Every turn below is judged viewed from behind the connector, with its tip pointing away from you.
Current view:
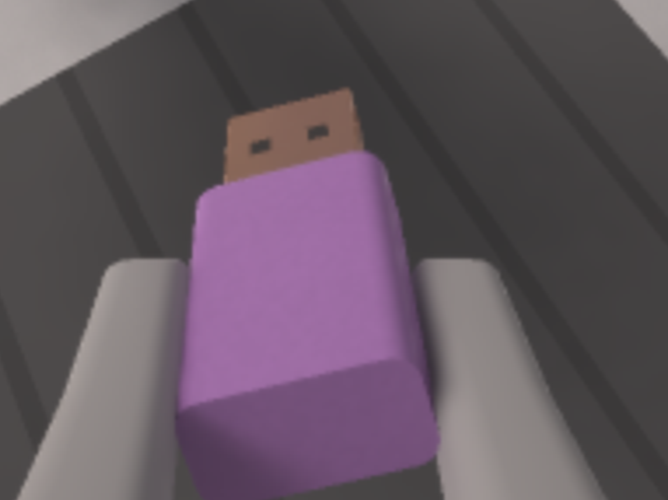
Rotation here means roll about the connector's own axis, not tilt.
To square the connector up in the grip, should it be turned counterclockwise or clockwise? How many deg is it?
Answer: 16° clockwise
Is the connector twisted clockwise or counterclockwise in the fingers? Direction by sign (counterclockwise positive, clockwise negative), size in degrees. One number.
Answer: 16
